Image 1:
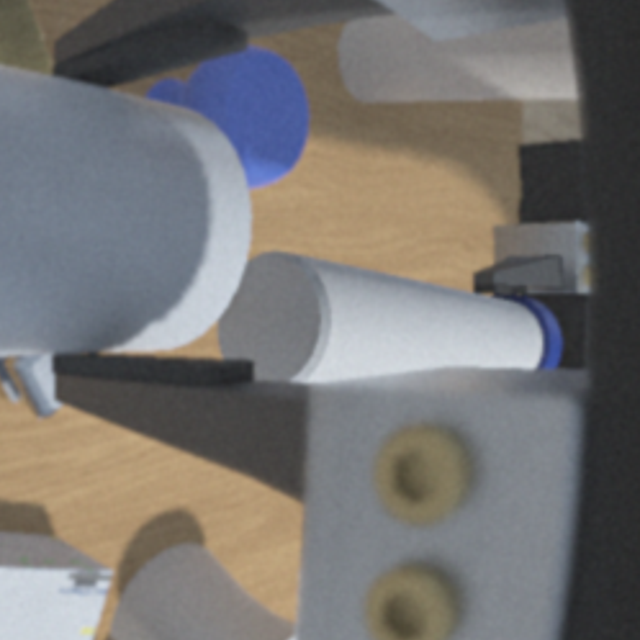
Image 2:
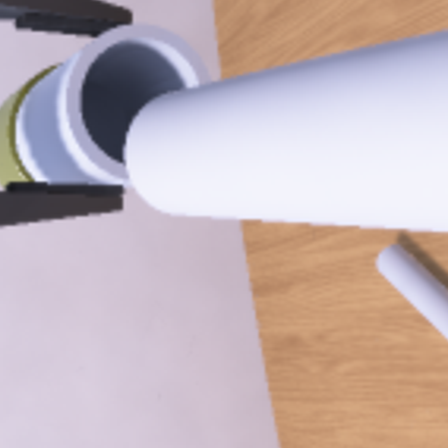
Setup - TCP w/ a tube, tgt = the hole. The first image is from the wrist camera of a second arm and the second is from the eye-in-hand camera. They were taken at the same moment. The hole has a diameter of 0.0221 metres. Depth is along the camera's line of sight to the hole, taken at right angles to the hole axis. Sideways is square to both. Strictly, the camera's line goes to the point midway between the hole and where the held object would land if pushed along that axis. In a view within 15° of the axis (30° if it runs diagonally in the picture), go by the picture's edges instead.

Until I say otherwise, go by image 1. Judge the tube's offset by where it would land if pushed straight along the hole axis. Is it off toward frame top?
No
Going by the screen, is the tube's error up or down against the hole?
The error is down on the screen.
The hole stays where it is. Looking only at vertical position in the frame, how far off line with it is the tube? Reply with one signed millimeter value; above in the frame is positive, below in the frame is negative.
-10.5 mm
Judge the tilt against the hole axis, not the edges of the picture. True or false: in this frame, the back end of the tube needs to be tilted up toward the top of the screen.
True
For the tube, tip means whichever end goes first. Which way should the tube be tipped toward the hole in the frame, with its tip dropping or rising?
dropping
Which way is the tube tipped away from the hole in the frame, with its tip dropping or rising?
rising
